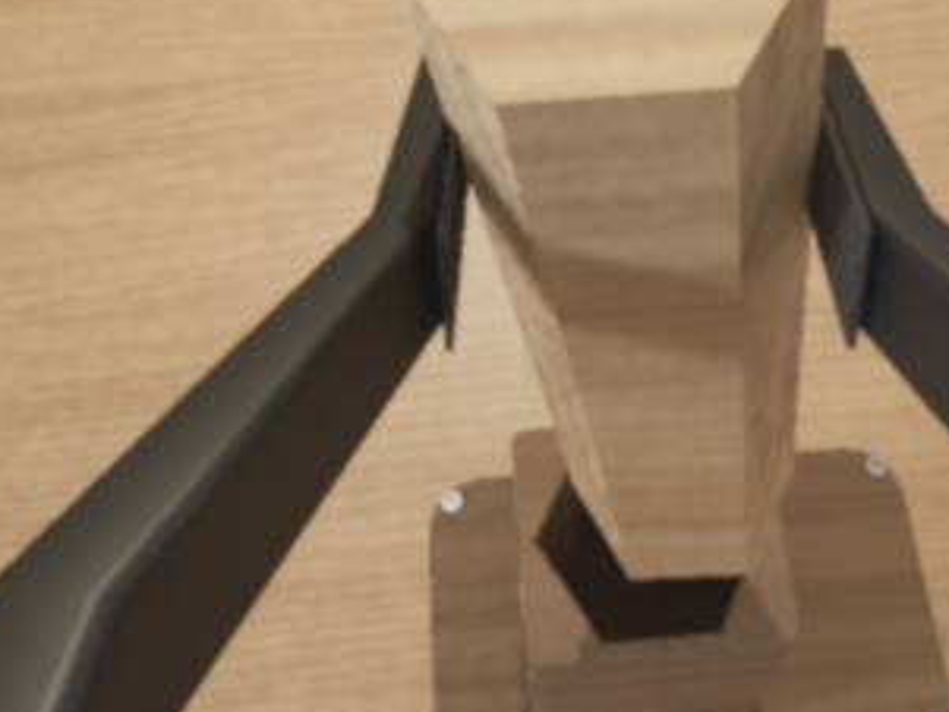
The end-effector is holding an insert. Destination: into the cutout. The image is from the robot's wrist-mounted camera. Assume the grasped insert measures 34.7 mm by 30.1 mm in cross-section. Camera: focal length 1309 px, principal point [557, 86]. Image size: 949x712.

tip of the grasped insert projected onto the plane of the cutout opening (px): [671, 527]
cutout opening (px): [650, 530]
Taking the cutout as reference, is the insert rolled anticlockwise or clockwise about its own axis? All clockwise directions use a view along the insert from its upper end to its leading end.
clockwise
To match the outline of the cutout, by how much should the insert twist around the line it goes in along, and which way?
Anticlockwise, 5°.
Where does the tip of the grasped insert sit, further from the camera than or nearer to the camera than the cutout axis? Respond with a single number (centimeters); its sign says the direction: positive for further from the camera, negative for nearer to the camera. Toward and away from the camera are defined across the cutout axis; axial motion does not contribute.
0.14
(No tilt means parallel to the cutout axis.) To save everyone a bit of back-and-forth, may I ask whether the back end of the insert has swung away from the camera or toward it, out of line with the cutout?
Toward
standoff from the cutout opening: 2.57 cm
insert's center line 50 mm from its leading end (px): [664, 349]
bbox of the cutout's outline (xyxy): [541, 430, 760, 640]
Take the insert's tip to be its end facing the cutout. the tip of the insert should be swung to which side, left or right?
left
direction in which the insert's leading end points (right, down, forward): [0.12, 0.57, 0.81]
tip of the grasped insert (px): [682, 477]
